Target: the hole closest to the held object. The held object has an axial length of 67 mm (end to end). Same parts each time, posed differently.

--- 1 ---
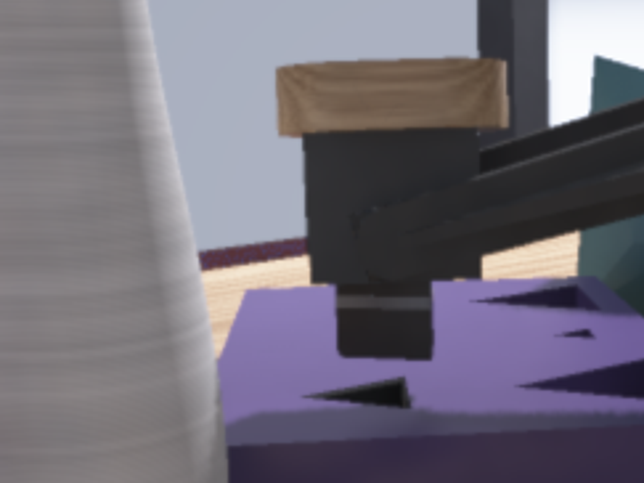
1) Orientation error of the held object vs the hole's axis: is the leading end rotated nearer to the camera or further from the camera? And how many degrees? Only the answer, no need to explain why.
nearer, 6 degrees

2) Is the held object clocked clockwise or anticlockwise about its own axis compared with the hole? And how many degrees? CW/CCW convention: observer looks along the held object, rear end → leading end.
clockwise, 5 degrees

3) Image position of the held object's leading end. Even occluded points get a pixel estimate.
[401, 355]

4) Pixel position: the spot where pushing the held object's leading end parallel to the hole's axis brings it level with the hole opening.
[403, 400]

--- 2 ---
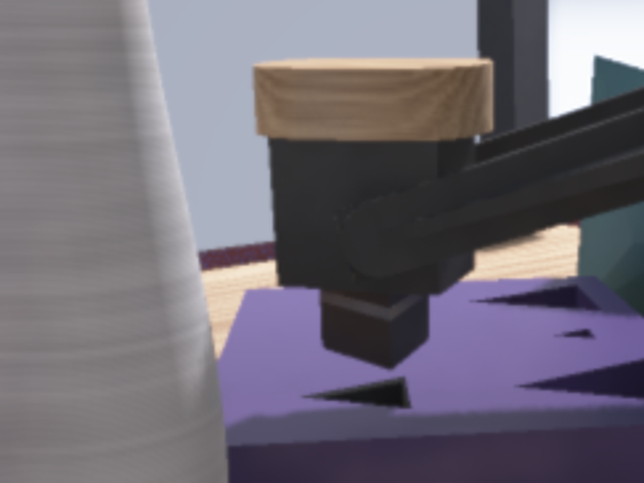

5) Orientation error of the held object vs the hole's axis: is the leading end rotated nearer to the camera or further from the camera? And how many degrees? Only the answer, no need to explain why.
further, 3 degrees

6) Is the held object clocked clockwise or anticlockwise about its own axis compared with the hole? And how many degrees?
clockwise, 23 degrees

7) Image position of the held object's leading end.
[381, 353]

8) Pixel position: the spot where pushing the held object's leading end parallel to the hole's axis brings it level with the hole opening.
[382, 402]

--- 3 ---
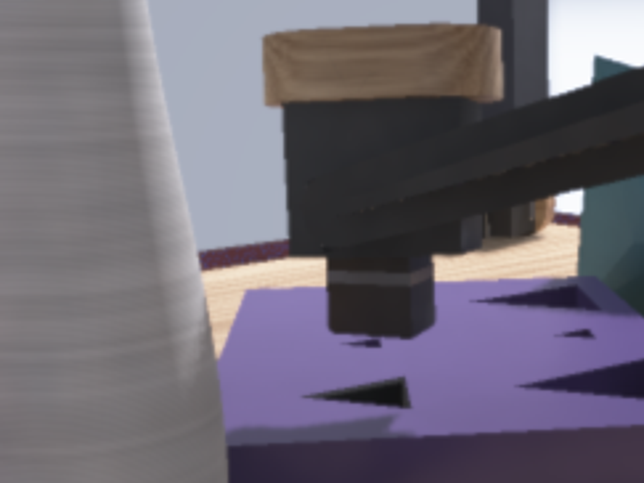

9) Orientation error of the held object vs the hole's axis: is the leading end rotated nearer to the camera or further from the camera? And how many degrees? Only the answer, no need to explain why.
nearer, 6 degrees

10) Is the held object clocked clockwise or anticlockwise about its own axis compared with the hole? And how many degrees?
clockwise, 16 degrees

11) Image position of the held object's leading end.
[392, 332]

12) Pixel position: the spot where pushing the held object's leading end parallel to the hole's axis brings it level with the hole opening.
[394, 409]

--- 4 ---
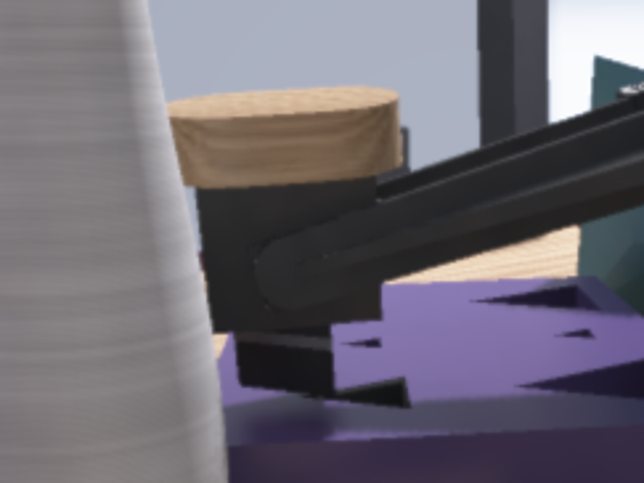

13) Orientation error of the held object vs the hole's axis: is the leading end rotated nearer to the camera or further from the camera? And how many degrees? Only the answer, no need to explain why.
further, 6 degrees

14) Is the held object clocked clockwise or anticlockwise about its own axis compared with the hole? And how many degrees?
anticlockwise, 2 degrees

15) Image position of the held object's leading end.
[302, 381]

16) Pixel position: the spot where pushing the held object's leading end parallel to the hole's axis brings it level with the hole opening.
[303, 397]

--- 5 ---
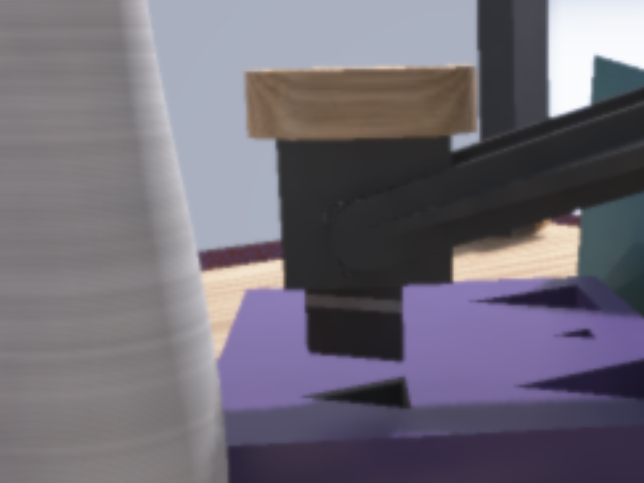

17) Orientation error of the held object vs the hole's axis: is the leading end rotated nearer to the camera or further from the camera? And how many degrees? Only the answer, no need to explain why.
0 degrees

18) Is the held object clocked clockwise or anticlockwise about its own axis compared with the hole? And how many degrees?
0 degrees

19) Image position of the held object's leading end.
[370, 351]

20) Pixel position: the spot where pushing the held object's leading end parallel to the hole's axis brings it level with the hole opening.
[371, 393]

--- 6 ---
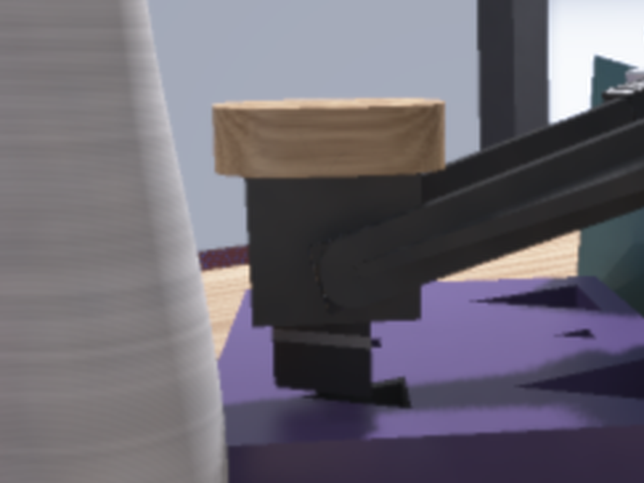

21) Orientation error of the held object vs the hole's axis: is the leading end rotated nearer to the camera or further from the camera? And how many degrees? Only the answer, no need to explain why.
further, 1 degree

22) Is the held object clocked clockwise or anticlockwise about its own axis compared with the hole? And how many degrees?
anticlockwise, 2 degrees

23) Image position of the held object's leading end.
[337, 385]

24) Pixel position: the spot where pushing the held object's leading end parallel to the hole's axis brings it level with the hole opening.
[338, 395]

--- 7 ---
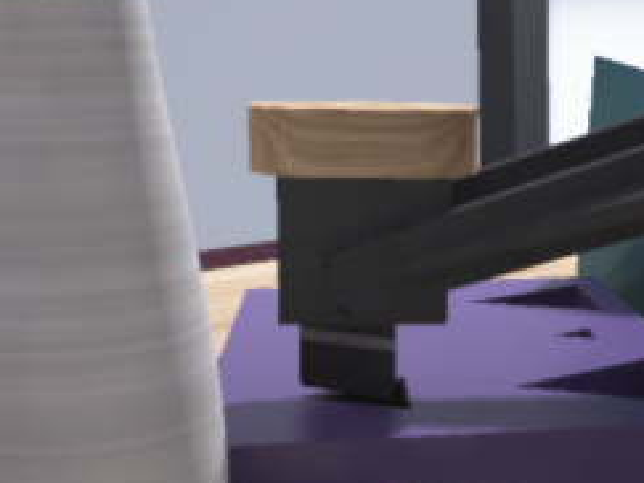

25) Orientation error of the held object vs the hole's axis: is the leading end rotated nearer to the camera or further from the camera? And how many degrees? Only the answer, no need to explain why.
0 degrees

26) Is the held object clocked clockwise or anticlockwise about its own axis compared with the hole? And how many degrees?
clockwise, 1 degree

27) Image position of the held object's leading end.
[362, 386]

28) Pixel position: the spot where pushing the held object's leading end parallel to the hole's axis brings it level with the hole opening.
[362, 393]

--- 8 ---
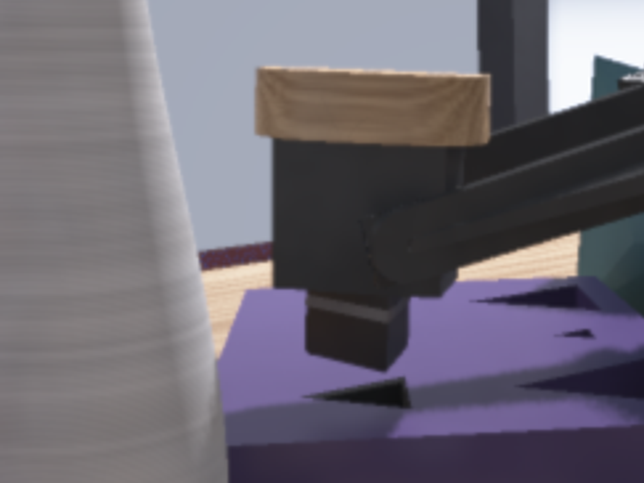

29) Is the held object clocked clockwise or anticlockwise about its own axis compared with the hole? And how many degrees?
clockwise, 14 degrees

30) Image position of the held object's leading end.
[366, 358]

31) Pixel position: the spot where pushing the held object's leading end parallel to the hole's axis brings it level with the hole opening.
[368, 398]
